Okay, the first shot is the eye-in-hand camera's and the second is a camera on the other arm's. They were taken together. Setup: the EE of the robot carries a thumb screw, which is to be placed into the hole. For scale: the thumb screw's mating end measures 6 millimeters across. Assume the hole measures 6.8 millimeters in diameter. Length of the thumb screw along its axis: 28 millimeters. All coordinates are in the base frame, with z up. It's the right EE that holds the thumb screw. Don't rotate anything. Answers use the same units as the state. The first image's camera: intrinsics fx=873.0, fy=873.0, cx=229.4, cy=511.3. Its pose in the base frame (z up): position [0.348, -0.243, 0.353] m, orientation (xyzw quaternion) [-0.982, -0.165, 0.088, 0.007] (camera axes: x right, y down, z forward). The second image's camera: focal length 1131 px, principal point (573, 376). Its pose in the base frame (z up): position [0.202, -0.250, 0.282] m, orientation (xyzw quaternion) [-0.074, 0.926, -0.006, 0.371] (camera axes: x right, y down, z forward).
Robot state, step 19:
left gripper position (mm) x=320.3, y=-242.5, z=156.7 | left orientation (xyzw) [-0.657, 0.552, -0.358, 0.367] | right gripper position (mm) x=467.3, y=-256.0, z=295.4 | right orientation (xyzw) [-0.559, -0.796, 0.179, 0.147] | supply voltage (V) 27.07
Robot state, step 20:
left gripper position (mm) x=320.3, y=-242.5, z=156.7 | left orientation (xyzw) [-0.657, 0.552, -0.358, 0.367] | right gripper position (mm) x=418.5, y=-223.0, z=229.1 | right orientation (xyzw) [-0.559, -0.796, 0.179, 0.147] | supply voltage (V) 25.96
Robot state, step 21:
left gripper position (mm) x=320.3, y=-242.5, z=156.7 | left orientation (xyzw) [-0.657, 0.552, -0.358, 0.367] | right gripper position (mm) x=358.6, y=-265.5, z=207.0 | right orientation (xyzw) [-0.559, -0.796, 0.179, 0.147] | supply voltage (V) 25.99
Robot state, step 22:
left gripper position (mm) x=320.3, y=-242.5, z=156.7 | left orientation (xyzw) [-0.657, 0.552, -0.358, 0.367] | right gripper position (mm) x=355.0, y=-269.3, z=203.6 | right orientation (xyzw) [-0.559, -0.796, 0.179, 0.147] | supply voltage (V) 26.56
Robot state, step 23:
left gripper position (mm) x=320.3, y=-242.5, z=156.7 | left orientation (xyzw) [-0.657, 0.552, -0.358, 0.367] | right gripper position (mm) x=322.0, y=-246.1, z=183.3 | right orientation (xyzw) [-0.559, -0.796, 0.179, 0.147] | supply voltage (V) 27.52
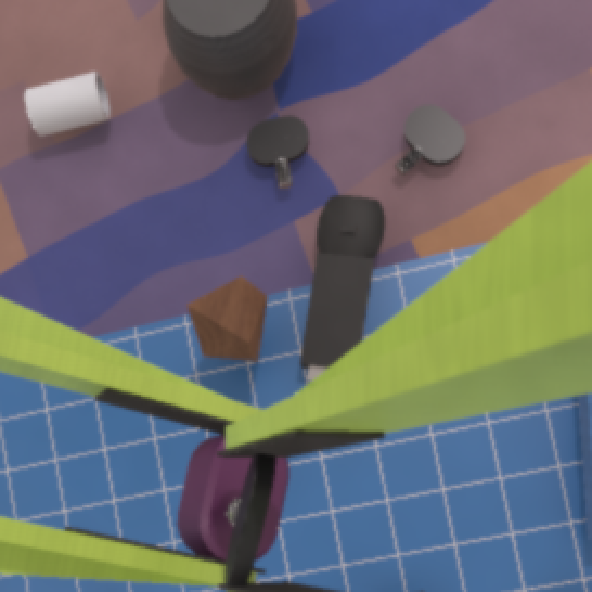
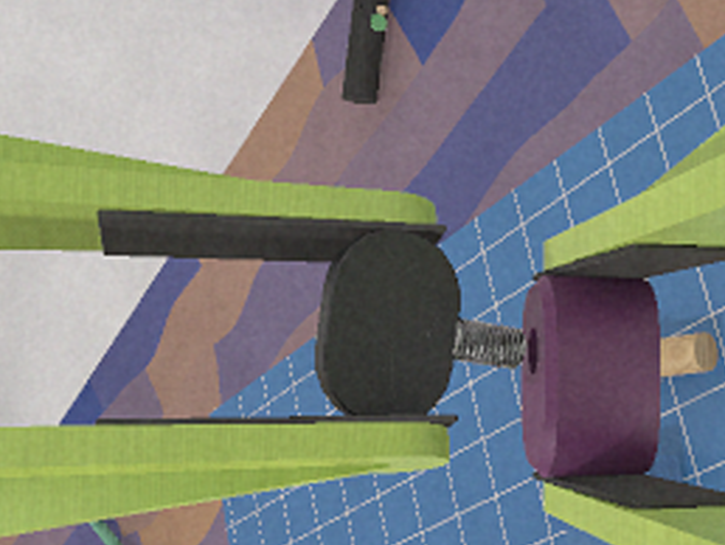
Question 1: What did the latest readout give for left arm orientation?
[-0.657, 0.552, -0.358, 0.367]
